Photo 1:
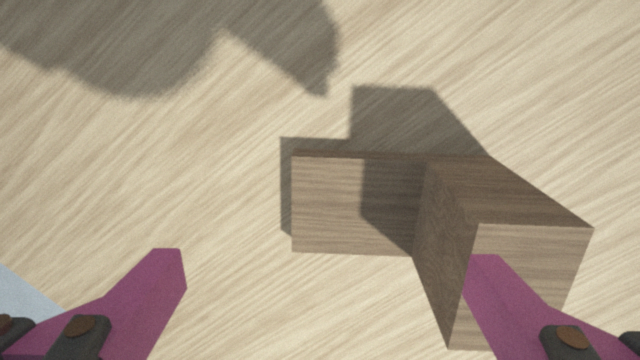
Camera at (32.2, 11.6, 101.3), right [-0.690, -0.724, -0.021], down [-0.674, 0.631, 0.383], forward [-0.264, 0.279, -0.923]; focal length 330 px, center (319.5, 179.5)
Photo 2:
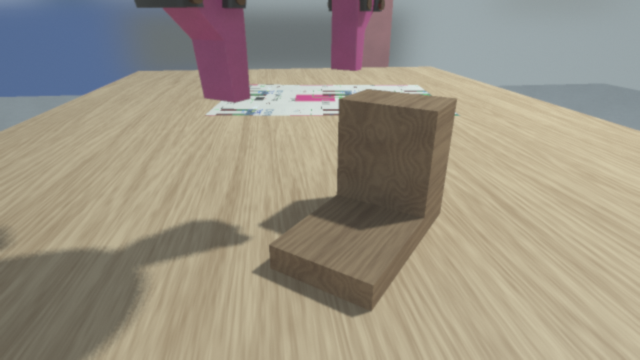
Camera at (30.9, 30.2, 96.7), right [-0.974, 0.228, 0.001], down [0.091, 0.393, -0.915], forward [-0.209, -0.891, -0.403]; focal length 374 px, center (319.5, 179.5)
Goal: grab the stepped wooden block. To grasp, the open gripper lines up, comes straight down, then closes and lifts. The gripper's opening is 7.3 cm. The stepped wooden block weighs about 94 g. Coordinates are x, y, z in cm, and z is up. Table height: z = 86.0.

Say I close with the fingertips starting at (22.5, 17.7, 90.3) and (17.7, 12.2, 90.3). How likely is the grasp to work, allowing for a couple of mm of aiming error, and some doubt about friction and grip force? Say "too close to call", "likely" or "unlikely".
unlikely

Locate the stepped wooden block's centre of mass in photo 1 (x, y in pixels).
(438, 227)
